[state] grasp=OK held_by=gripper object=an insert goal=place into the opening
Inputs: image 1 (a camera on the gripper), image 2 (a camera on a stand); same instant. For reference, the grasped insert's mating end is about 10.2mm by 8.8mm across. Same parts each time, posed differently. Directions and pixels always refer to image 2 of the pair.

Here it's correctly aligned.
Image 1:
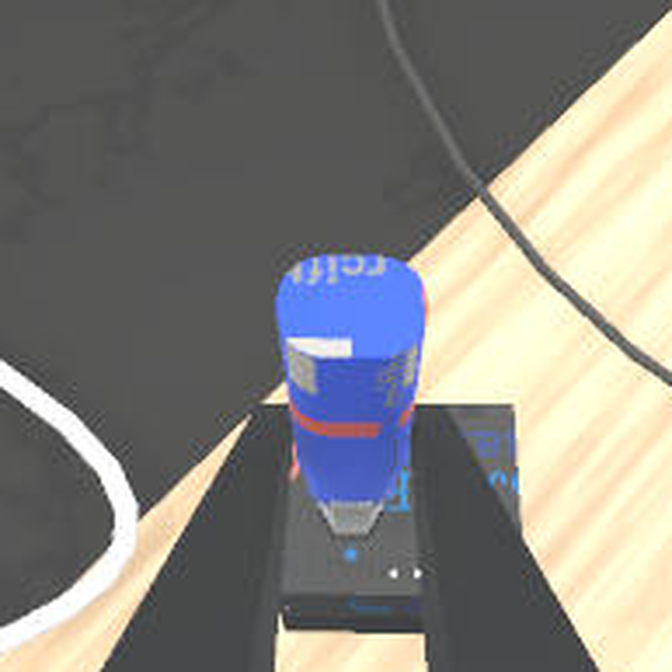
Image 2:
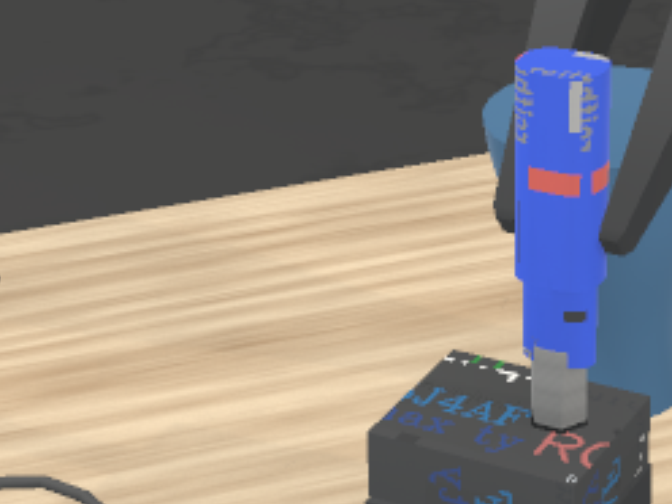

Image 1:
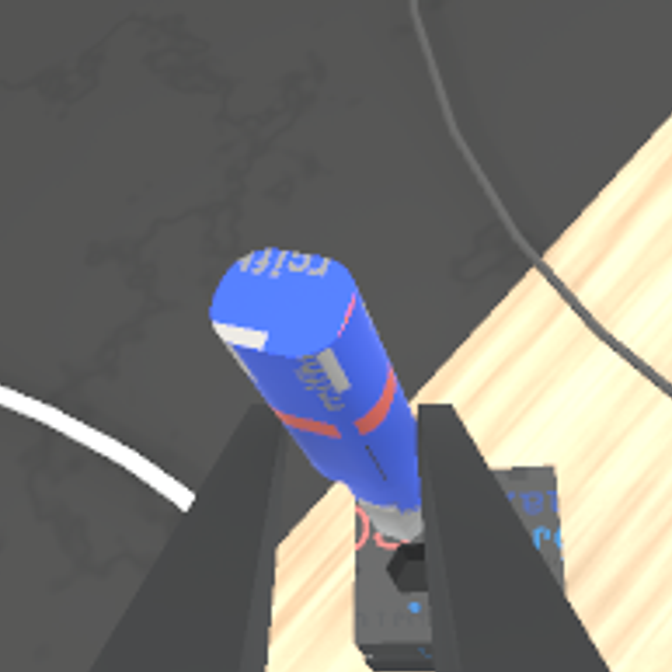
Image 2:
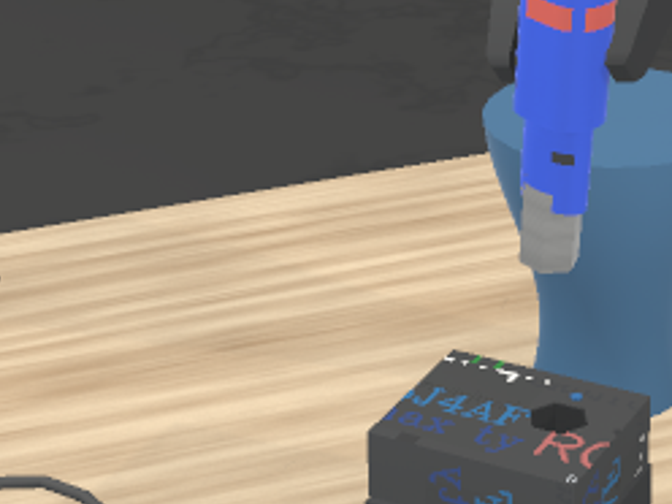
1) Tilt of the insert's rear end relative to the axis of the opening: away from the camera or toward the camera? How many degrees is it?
Toward, 3°

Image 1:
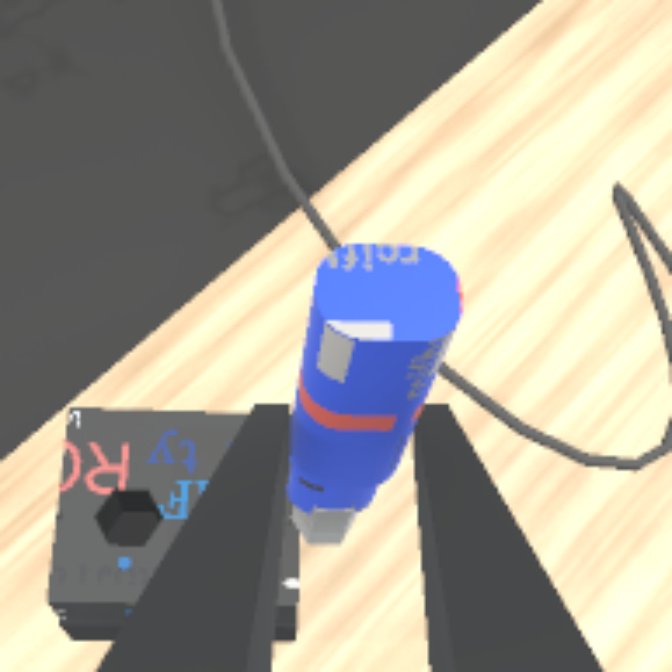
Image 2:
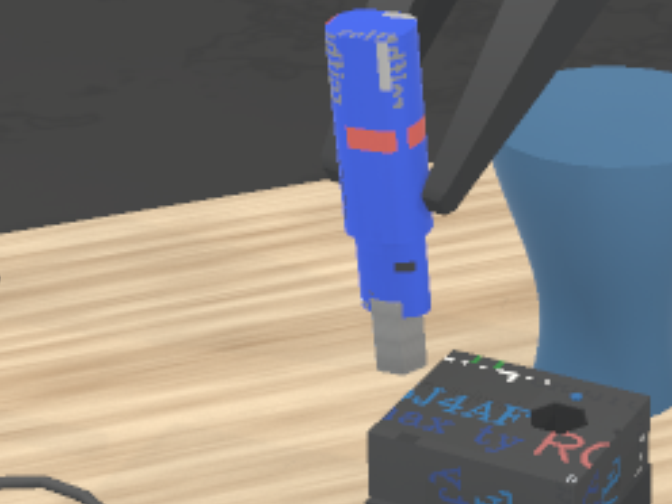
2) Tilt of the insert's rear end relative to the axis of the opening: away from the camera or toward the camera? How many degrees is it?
Toward, 2°

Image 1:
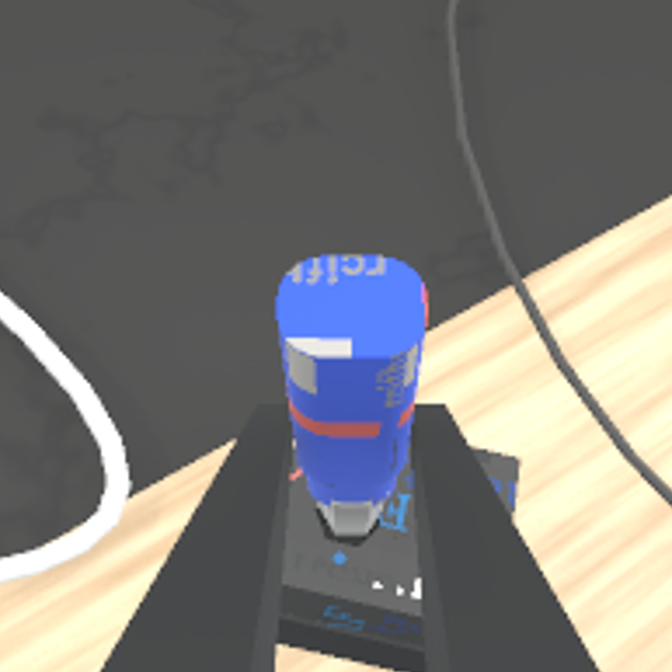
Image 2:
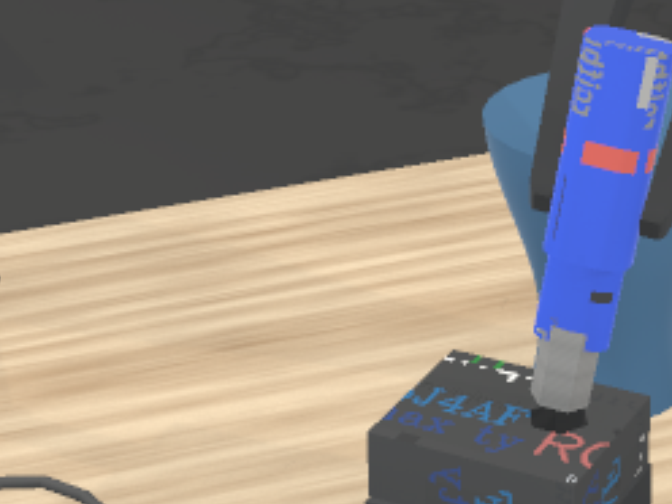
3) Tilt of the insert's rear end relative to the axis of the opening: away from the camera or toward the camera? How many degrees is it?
Away, 5°

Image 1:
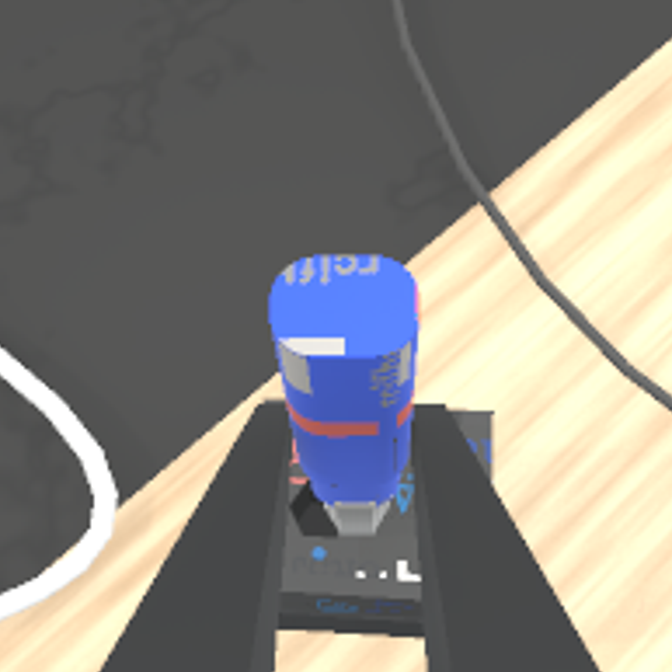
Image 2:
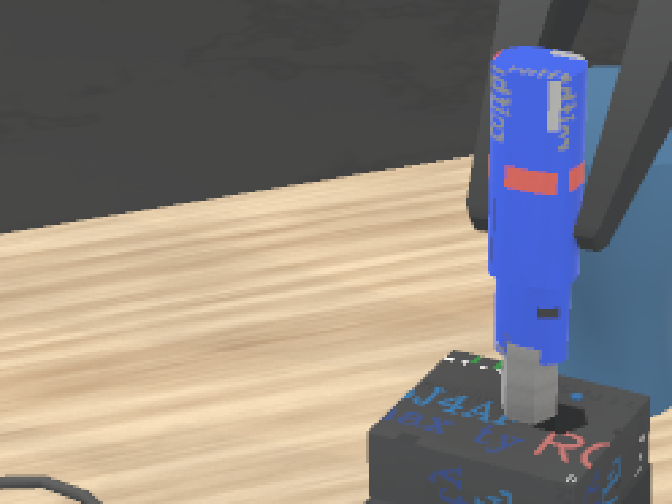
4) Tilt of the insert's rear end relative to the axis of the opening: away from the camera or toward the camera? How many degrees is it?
Toward, 1°

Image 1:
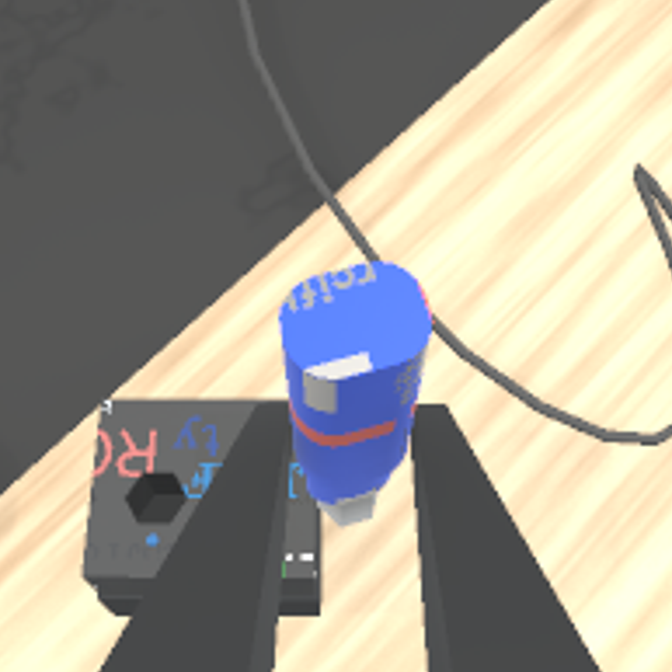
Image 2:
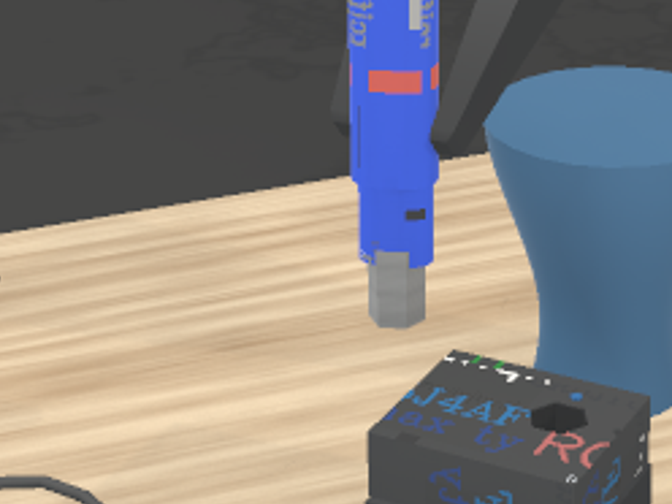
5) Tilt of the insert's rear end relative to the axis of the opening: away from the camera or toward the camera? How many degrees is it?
Away, 3°
